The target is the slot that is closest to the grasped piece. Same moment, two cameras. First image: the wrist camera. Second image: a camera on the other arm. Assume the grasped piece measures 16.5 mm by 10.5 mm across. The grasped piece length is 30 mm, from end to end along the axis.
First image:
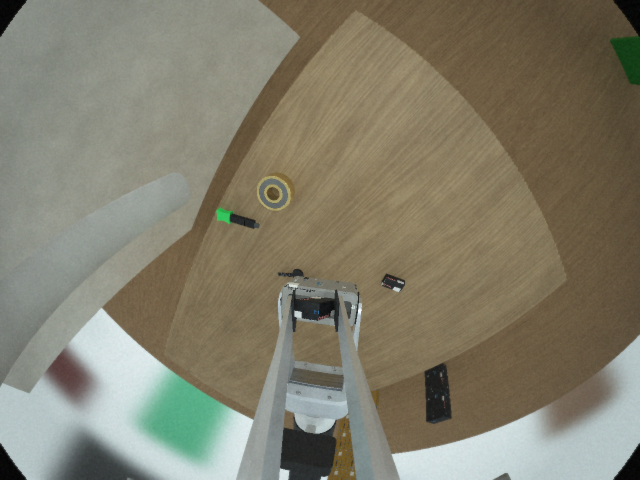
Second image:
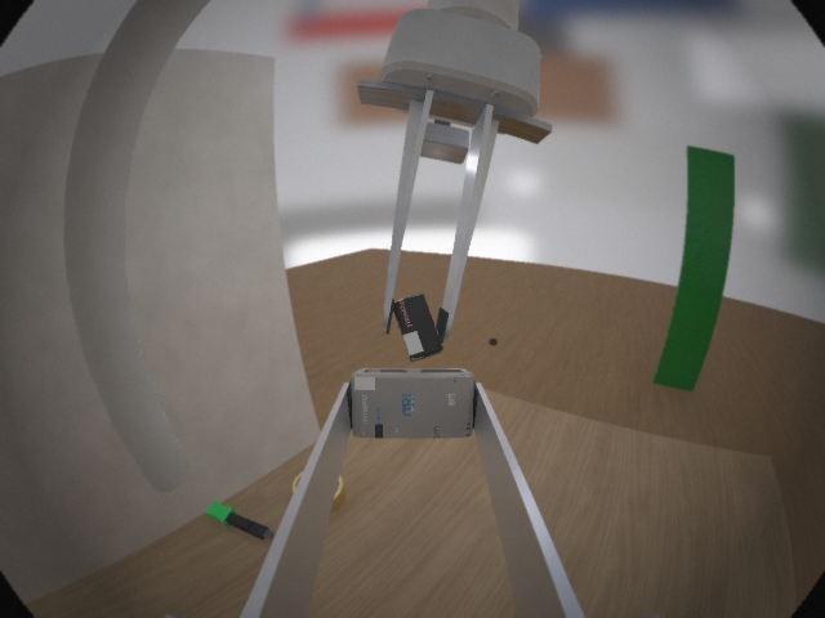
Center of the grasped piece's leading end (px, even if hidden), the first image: (327, 305)
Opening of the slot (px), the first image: (336, 309)
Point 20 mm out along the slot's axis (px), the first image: (334, 320)
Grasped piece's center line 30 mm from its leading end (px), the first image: (305, 310)
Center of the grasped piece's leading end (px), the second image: (427, 356)
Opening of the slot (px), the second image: (441, 371)
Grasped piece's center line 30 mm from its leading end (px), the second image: (407, 301)
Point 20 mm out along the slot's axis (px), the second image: (441, 329)
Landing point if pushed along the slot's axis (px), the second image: (427, 370)
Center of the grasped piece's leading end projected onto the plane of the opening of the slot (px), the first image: (328, 302)
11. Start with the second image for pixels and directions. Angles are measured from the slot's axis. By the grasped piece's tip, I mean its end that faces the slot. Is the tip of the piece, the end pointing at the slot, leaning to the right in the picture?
Yes
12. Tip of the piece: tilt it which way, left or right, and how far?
19° to the left
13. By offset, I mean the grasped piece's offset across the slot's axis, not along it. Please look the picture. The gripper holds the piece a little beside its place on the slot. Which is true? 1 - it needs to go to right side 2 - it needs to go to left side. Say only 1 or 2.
1
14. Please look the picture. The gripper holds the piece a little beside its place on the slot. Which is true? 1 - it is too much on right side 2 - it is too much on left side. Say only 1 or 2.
2
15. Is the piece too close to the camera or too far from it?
Too far
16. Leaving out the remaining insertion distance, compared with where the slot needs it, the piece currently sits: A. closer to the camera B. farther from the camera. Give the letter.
B
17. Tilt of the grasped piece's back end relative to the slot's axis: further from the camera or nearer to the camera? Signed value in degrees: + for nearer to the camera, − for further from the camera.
-10
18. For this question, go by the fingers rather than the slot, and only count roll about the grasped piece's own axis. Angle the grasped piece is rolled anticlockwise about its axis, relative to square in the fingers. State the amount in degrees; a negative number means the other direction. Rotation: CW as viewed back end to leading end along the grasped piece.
-6
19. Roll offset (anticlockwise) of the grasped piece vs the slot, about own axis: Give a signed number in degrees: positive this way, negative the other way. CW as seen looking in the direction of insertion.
+4
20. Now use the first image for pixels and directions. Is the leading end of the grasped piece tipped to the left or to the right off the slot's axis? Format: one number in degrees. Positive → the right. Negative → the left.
+20
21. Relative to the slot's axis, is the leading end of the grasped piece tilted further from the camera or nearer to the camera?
Further
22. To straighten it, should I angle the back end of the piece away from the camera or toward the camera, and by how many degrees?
Away from the camera, 8 degrees
